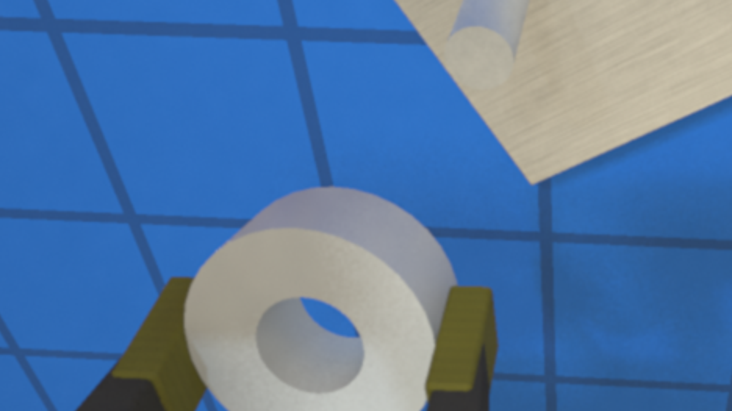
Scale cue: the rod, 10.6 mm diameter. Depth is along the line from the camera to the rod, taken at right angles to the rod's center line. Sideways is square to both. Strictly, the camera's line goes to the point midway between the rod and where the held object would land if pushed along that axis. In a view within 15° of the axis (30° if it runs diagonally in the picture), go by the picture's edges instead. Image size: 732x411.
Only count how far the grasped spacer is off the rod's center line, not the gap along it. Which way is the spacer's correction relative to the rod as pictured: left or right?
Right
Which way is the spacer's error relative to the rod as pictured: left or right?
Left
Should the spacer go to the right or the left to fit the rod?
It should go to the right.
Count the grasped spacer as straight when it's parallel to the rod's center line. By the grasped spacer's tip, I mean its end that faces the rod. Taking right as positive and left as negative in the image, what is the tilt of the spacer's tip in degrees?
7°
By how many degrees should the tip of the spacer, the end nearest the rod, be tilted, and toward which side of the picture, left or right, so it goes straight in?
7° to the left
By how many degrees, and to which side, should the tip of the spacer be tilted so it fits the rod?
7° to the left
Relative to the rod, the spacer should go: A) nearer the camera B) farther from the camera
A
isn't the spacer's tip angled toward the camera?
no
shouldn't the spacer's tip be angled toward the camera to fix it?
yes
